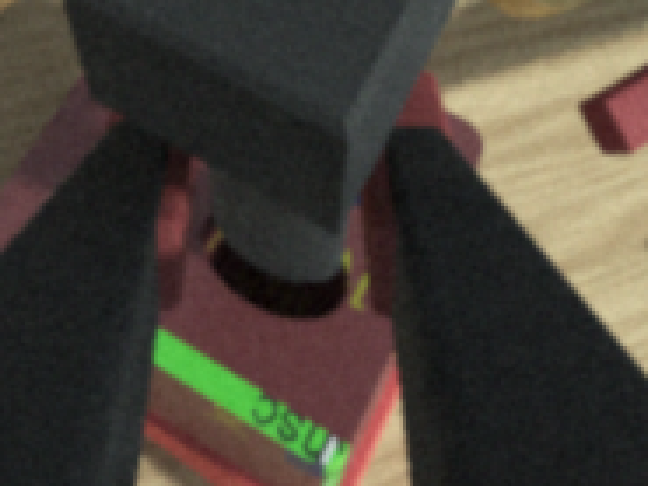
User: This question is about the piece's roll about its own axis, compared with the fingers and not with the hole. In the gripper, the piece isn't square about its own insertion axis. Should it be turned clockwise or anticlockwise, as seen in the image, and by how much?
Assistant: anticlockwise, 28°

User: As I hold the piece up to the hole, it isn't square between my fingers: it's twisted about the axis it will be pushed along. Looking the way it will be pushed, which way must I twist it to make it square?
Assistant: Counterclockwise

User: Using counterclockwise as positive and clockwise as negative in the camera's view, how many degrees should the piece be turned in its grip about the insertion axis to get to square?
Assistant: +28°

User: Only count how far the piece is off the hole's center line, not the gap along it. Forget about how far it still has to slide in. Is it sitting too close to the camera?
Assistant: No

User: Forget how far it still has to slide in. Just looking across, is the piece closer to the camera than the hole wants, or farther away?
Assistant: farther away

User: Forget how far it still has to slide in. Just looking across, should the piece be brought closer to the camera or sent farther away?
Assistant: closer
